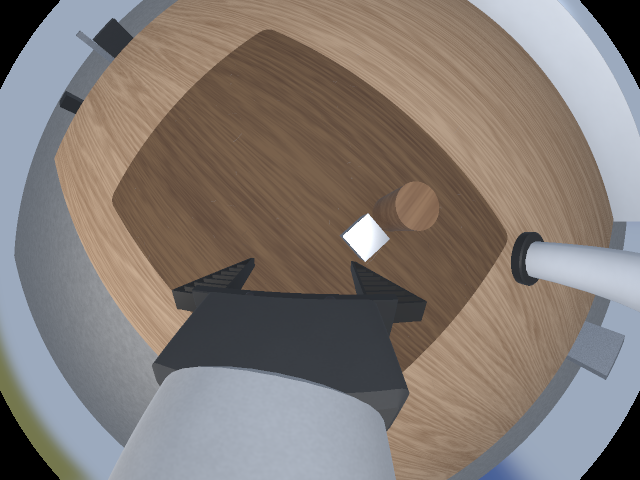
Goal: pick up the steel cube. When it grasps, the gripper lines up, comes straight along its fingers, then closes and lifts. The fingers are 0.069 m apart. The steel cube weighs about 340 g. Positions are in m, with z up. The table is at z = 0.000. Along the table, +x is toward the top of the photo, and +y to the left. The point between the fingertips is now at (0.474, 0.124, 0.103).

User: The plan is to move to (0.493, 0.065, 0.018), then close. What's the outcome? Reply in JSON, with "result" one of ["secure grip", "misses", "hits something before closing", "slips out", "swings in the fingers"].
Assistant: {"result": "secure grip"}

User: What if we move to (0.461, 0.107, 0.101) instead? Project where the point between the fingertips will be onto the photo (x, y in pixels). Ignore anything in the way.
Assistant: (325, 281)

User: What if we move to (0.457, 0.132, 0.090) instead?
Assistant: (292, 283)

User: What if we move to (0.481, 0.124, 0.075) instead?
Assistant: (304, 250)

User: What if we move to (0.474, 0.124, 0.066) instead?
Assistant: (305, 258)
